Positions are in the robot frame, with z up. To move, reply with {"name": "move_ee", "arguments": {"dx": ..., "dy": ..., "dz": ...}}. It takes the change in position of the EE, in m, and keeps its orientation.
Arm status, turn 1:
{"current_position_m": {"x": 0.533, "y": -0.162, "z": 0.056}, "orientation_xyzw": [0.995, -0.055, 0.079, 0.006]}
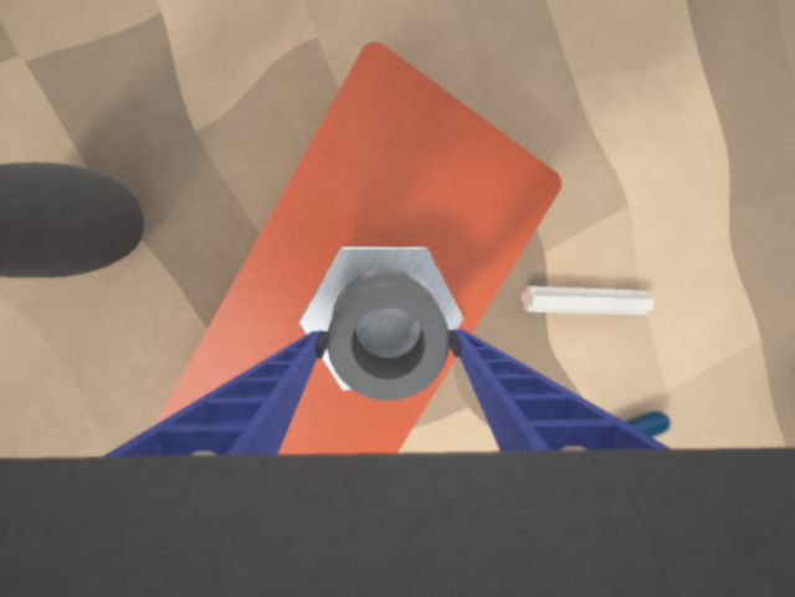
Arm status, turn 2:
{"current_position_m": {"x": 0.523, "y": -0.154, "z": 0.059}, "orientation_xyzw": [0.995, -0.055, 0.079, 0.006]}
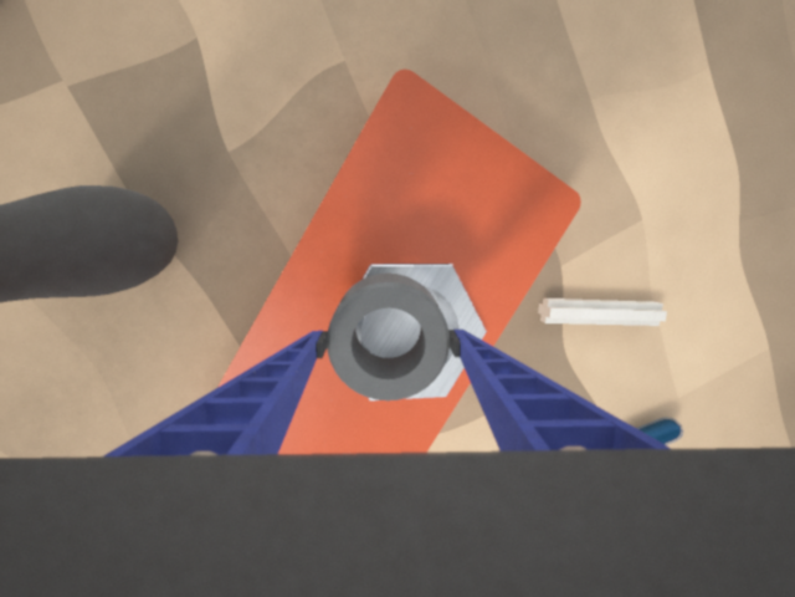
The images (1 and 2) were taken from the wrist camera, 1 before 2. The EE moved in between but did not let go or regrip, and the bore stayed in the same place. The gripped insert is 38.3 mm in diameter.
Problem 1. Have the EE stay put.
{"name": "move_ee", "arguments": {"dx": 0.000, "dy": 0.000, "dz": 0.000}}

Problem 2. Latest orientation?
[0.995, -0.055, 0.079, 0.006]

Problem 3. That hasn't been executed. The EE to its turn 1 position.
{"name": "move_ee", "arguments": {"dx": 0.010, "dy": -0.008, "dz": -0.003}}
